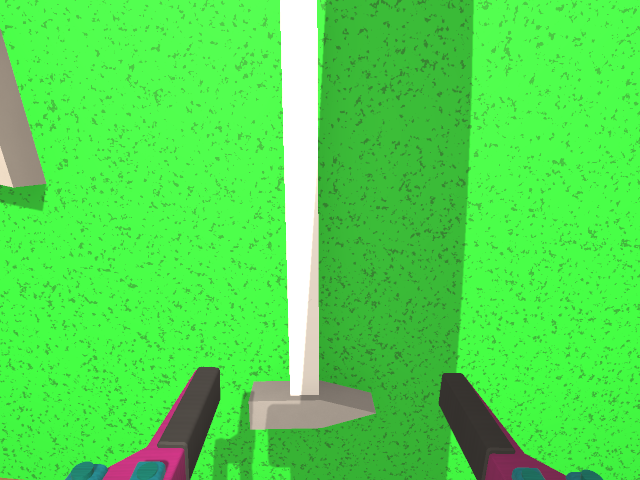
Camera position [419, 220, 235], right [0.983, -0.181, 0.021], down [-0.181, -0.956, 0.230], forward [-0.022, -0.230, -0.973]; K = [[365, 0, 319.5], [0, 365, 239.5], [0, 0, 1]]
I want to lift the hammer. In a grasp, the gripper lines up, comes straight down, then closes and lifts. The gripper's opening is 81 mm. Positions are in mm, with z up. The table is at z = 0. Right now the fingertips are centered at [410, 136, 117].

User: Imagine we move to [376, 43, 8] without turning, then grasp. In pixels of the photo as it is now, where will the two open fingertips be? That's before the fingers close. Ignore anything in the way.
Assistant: [242, 412] and [355, 414]

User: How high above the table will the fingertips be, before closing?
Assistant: 8 mm

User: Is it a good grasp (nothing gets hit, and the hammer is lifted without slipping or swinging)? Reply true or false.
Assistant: false
